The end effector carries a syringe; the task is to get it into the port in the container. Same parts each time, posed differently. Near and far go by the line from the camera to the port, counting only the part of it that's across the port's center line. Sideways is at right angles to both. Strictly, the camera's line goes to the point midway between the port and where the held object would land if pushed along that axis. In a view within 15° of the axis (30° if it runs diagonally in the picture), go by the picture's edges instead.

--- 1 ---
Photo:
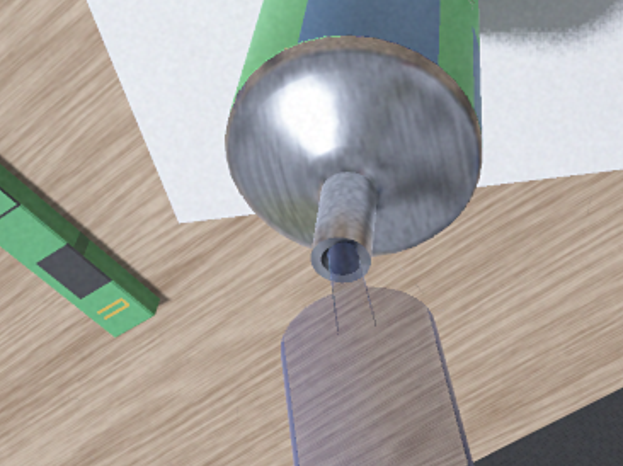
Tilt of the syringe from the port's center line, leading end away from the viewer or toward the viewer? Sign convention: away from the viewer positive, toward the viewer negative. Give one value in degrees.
-1

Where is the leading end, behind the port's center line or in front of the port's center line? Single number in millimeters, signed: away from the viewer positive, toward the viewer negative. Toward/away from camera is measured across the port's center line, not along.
-2

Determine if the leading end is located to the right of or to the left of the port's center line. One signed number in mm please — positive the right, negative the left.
0
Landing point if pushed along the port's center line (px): [342, 250]

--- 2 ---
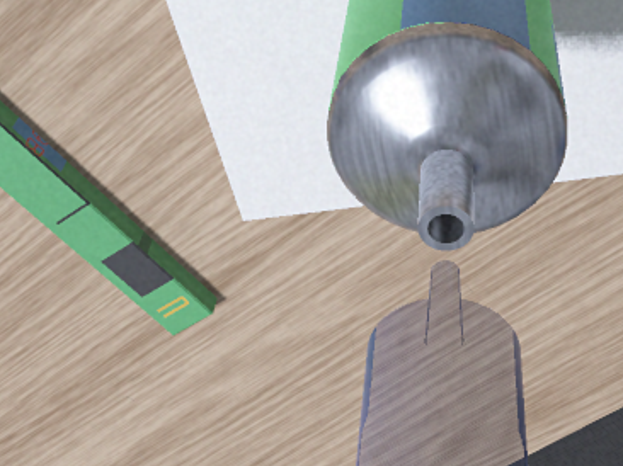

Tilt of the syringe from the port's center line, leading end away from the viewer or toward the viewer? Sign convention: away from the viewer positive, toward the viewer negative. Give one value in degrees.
0

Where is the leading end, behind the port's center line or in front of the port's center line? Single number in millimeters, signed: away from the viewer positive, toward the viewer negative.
0

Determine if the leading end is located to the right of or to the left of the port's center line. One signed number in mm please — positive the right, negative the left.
0
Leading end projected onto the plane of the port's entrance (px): [446, 228]

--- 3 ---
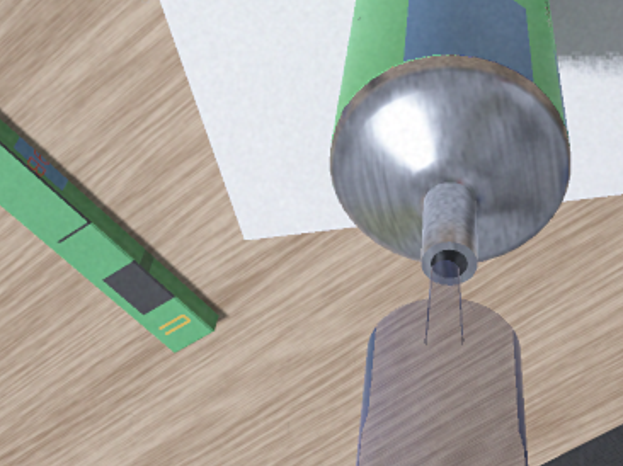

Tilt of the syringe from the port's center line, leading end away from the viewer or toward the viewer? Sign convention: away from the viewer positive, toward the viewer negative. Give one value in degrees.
0

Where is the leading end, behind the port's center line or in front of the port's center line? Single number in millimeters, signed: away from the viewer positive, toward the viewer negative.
-4

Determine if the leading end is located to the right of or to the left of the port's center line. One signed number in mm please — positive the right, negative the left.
-1
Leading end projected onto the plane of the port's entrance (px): [445, 243]

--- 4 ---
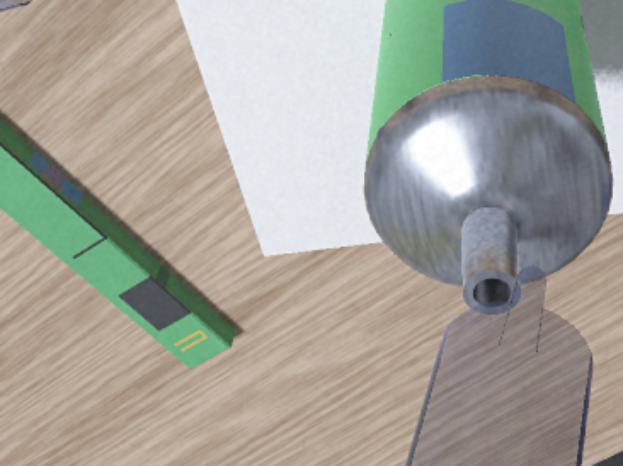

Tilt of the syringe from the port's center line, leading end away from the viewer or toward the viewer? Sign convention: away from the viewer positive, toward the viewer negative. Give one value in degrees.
1

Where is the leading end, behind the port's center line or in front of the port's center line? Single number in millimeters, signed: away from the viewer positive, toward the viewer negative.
-3

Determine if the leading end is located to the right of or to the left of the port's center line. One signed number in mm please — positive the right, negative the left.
7
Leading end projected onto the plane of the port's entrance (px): [532, 275]

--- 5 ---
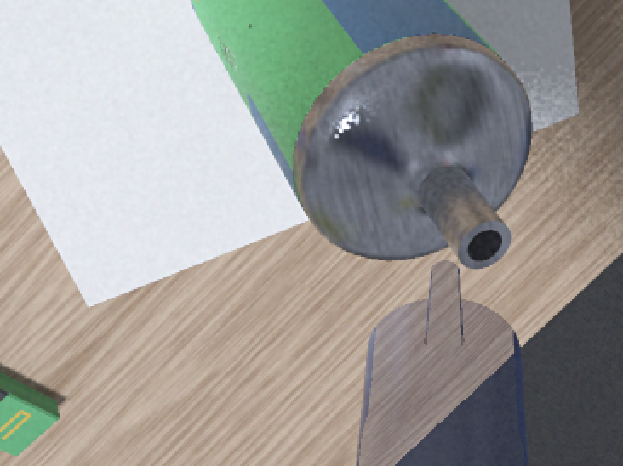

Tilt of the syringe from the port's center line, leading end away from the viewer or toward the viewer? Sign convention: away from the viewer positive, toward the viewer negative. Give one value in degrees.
12

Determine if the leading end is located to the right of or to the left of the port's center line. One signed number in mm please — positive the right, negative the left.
-7
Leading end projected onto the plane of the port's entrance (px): [442, 267]

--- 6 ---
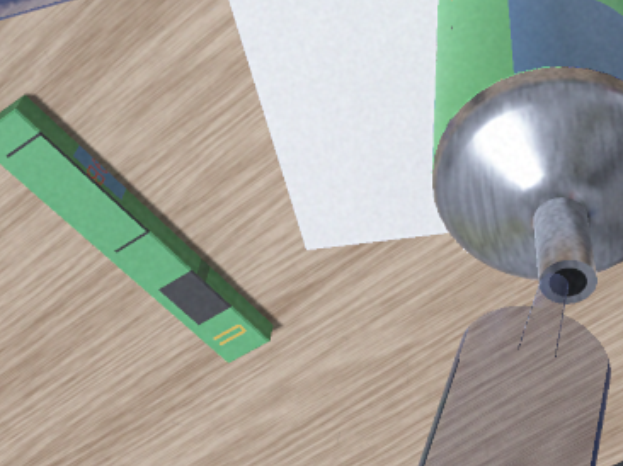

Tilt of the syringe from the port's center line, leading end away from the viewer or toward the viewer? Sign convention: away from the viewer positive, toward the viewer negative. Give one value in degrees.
3

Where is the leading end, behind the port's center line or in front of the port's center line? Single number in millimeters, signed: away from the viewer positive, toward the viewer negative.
-3

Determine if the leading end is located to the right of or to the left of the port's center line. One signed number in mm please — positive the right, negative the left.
-2
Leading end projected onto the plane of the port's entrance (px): [552, 271]
